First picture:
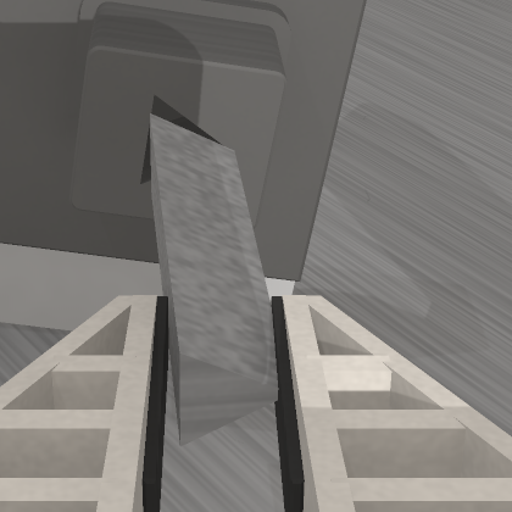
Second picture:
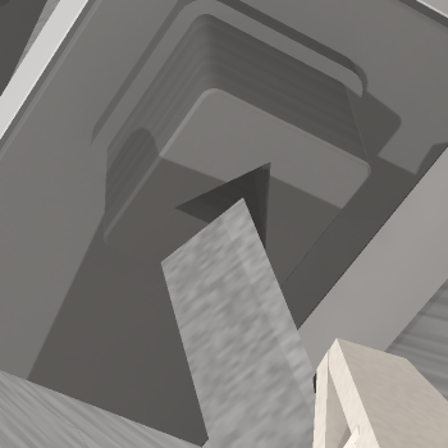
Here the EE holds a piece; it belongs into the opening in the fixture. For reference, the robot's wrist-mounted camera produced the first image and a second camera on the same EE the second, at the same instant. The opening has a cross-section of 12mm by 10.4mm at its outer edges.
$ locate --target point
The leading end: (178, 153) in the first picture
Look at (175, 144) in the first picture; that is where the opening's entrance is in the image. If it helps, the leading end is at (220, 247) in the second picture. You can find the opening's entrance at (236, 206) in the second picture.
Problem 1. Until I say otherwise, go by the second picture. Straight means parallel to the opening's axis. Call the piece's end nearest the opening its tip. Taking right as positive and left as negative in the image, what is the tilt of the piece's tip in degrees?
-9°

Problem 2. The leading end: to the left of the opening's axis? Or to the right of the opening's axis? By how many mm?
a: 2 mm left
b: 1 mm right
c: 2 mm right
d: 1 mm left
a

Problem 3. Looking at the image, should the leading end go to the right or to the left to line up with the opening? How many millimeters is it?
Right, 2 mm

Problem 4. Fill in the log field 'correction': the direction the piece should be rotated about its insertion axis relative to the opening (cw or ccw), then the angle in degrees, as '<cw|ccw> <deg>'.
cw 9

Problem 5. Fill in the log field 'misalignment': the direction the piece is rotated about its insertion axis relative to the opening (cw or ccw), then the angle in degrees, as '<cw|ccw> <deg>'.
ccw 9

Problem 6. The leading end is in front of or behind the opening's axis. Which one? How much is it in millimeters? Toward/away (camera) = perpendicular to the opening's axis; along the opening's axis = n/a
In front, 2 mm

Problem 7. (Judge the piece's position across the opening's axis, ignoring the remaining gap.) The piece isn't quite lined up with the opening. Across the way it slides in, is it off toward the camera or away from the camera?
toward

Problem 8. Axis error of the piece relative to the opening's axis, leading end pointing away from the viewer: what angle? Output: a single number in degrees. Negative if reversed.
1

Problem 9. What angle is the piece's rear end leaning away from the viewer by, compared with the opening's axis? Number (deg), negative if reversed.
-1

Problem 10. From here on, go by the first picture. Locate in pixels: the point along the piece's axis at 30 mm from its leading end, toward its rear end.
(207, 335)

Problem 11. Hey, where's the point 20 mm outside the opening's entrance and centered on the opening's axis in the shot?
(175, 225)

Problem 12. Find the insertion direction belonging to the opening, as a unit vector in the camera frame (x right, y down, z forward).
[-0.02, -0.43, 0.90]

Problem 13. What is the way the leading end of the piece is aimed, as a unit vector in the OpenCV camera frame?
[-0.11, -0.55, 0.83]

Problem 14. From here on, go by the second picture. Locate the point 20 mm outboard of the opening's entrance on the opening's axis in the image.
(253, 337)

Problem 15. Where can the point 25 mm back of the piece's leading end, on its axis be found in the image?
(285, 430)

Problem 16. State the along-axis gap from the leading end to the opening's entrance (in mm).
8 mm

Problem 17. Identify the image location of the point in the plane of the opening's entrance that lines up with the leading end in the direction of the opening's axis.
(215, 197)

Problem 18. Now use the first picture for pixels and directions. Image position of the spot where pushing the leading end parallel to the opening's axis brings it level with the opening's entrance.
(178, 123)
